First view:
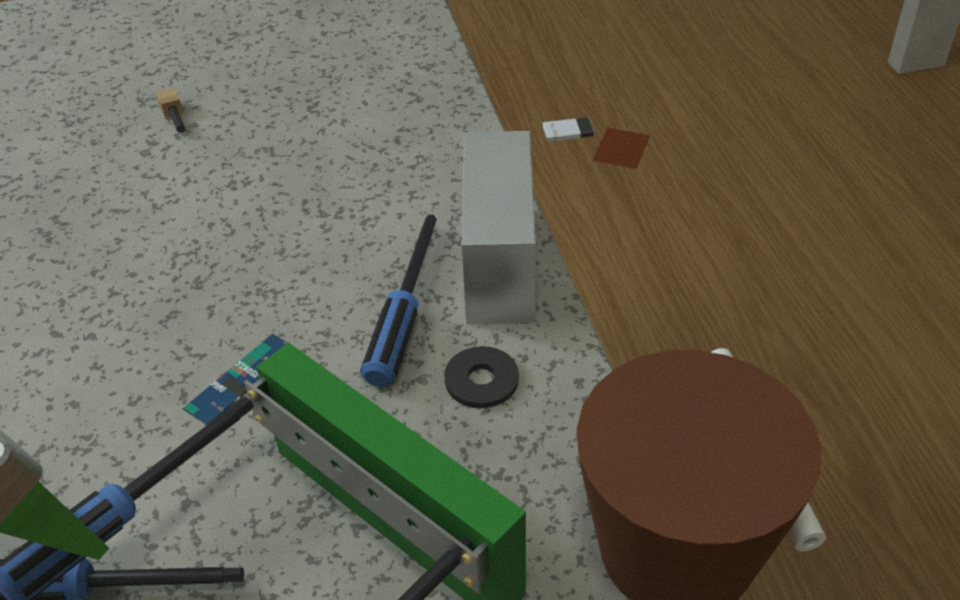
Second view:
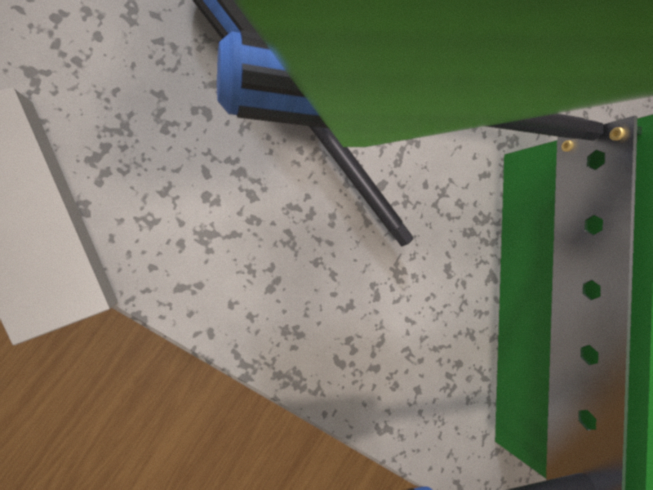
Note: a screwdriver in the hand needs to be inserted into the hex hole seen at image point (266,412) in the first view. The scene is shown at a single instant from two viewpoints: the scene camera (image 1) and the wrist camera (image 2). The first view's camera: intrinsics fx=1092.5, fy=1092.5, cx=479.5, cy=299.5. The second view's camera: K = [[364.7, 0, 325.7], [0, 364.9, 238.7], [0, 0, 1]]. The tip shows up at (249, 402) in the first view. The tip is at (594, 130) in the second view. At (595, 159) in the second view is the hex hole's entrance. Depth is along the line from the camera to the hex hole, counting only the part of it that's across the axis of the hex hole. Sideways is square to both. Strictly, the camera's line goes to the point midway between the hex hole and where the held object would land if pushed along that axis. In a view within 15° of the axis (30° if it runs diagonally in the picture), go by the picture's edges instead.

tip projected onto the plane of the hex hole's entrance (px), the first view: (251, 400)
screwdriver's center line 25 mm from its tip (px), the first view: (212, 430)
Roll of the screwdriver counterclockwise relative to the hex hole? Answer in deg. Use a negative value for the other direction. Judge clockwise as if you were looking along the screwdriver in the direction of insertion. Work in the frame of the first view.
0.0
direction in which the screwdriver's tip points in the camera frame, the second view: [0.94, 0.00, 0.34]
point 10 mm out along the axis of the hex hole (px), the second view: (577, 157)
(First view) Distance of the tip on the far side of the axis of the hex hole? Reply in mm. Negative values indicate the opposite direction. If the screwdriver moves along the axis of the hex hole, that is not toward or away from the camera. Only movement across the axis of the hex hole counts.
6.8
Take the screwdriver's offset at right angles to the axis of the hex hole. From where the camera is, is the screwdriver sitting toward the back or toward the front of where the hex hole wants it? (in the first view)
back
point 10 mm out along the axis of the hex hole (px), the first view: (251, 423)
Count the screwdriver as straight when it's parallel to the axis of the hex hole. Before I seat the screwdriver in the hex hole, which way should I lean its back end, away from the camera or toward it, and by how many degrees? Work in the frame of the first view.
Away from the camera, by 2.5 degrees.
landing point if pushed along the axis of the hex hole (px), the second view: (597, 131)
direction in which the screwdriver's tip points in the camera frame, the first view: [0.65, -0.53, 0.55]
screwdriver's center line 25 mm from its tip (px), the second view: (549, 123)
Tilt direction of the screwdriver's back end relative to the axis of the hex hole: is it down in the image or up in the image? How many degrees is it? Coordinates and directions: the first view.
0.3° up
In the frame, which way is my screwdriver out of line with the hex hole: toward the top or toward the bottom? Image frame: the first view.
top
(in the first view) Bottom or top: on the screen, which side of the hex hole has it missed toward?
top
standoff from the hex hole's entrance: 1.6 mm
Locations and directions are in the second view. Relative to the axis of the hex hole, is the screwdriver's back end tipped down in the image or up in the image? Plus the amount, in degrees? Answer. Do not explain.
0.4° down
